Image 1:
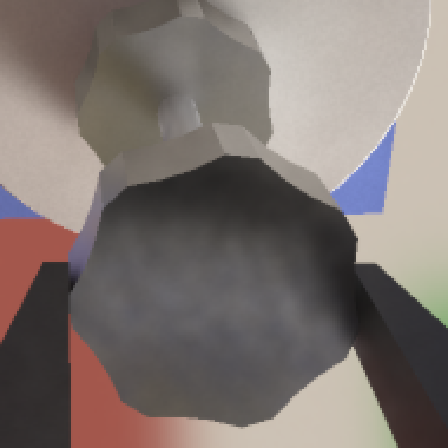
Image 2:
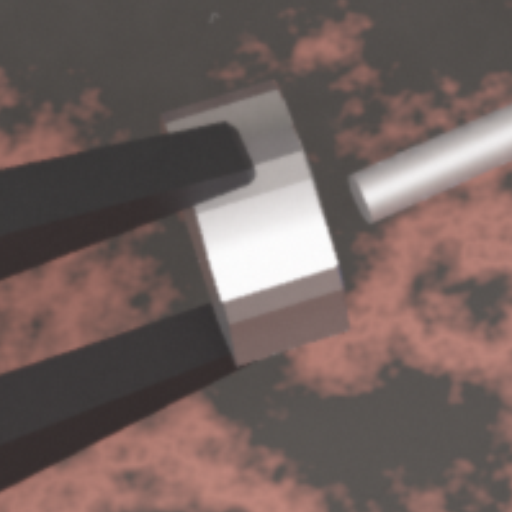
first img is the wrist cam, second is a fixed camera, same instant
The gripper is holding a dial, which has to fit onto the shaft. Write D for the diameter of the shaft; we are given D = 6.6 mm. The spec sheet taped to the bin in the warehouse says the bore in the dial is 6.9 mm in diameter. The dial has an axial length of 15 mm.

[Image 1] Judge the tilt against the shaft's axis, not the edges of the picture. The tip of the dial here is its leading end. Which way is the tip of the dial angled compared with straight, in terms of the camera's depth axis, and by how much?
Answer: Away from the camera, 9°

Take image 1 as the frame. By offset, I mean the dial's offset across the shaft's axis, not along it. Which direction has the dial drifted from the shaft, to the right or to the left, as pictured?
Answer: It has drifted to the left.

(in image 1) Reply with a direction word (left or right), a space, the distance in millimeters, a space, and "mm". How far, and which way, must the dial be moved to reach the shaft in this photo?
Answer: right 1.3 mm

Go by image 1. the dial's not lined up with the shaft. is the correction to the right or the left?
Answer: to the right

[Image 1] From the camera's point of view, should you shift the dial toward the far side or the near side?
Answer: The far side
